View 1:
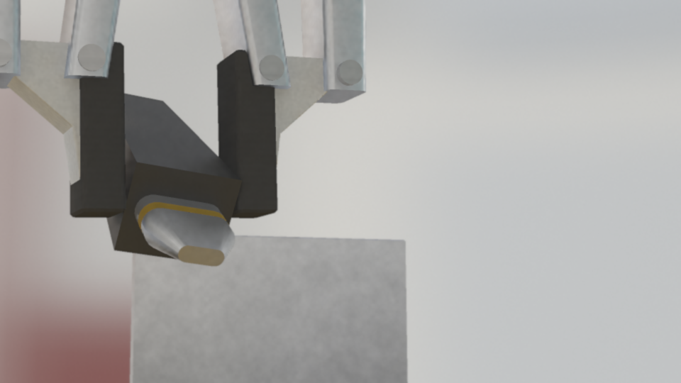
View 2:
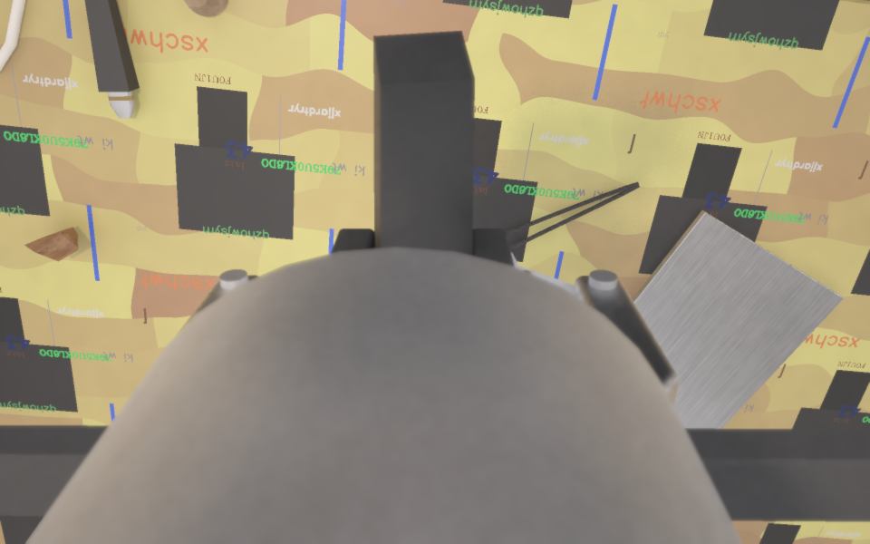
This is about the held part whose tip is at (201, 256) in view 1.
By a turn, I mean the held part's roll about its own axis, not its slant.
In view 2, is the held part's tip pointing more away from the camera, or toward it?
away
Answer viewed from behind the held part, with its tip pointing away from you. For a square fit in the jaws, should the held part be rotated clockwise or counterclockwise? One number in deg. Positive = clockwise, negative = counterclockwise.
8
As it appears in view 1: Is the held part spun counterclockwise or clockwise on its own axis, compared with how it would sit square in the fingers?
clockwise
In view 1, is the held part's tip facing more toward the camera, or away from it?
toward
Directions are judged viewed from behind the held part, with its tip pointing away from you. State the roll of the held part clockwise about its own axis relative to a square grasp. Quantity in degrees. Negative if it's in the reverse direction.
-8
